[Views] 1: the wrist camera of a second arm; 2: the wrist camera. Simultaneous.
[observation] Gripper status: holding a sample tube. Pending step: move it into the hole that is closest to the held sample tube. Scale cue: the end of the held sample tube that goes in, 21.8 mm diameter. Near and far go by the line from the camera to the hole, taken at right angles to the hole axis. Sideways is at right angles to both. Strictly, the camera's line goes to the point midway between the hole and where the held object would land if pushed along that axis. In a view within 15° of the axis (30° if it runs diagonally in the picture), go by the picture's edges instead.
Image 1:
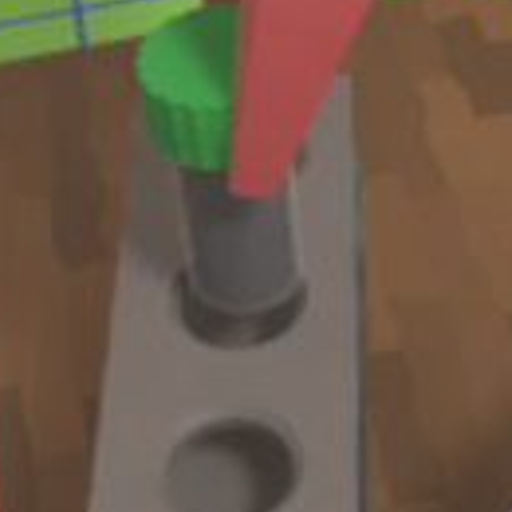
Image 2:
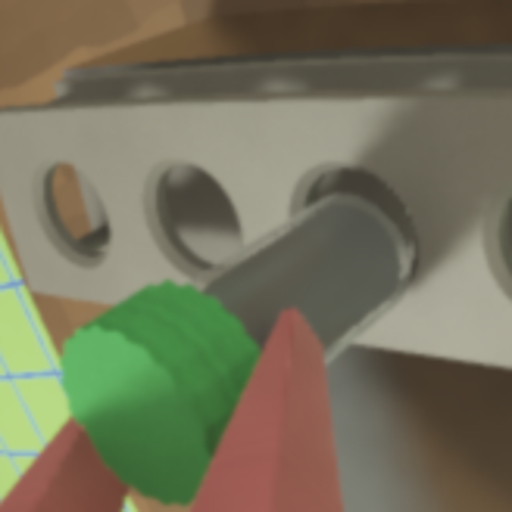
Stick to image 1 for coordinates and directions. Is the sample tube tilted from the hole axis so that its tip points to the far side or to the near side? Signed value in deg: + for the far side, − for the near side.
-0.8
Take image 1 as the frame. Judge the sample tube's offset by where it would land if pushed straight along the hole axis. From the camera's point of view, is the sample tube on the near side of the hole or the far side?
The far side.
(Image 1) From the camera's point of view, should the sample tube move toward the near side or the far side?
Toward the near side.
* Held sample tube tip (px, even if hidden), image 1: (246, 274)
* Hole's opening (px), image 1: (237, 296)
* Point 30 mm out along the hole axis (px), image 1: (222, 186)
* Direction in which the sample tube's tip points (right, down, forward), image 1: [0.07, 0.66, 0.74]
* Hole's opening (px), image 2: (351, 234)
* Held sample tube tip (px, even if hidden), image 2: (358, 252)
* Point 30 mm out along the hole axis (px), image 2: (238, 313)
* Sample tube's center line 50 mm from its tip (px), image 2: (154, 402)
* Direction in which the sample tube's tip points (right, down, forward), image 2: [0.45, -0.46, 0.77]
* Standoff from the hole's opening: 3 mm
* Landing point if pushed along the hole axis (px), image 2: (367, 245)
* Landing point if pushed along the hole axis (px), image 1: (248, 284)
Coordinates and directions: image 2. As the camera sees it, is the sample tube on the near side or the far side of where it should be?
the near side
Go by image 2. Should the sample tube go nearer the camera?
No
